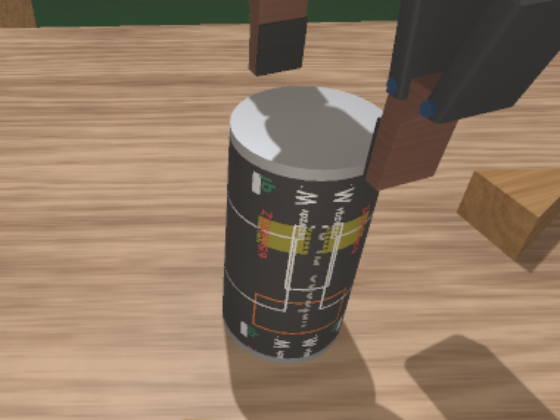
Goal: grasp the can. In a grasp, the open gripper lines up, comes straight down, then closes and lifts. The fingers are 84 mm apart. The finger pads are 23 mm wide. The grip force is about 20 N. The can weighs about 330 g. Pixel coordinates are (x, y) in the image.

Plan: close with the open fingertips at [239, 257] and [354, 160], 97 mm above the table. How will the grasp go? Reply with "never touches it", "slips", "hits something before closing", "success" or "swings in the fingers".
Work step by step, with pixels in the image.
Way in: a finger hits the can at [343, 102].
Answer: hits something before closing
